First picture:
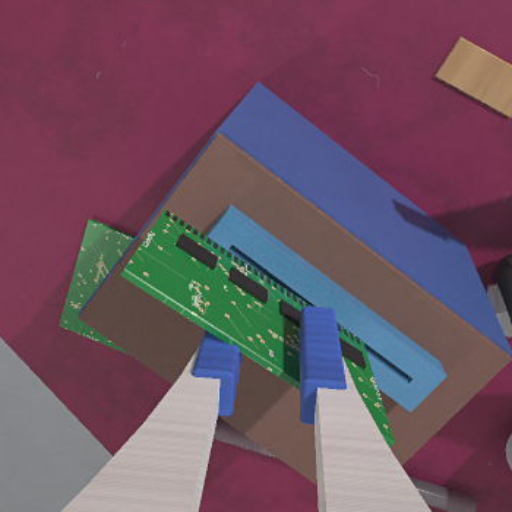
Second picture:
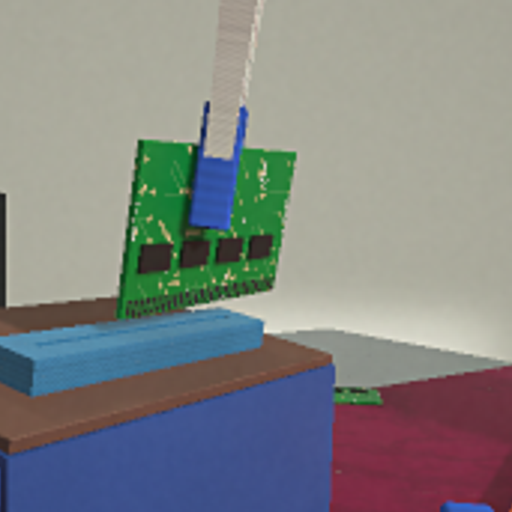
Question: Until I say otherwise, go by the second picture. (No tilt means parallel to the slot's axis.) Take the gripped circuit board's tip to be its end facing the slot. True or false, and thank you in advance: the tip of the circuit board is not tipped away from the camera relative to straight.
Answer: False
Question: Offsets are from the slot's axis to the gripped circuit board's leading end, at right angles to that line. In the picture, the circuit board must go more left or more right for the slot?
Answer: More left
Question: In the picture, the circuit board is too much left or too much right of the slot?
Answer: Too much right
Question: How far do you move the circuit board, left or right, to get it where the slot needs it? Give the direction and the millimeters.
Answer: 12.6 mm left
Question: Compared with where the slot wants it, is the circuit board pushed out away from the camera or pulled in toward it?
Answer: Pushed out
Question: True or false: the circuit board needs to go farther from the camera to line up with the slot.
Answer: False
